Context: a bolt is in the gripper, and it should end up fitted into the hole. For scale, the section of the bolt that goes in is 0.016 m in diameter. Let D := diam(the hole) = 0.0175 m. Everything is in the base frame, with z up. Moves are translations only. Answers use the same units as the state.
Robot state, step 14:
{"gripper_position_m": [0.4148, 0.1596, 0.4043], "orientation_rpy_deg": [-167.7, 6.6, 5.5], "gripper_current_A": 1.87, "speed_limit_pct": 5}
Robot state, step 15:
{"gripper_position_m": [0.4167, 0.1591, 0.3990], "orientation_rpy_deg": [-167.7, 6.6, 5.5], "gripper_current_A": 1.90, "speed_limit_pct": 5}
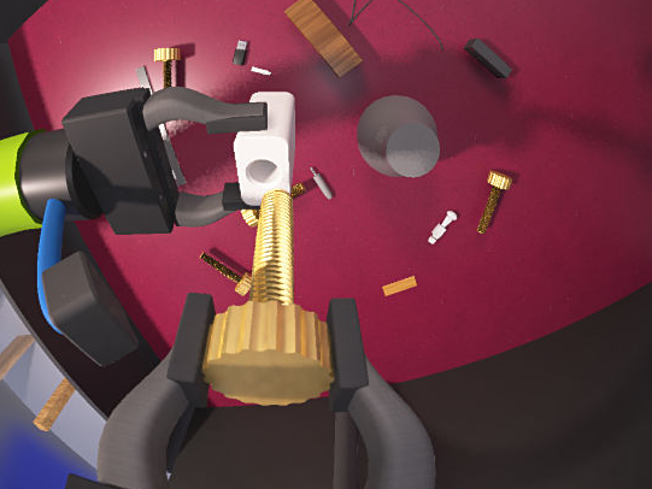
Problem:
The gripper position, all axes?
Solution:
[0.4167, 0.1591, 0.3990]
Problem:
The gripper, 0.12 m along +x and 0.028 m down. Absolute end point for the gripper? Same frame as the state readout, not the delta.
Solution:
[0.5367, 0.1591, 0.3710]
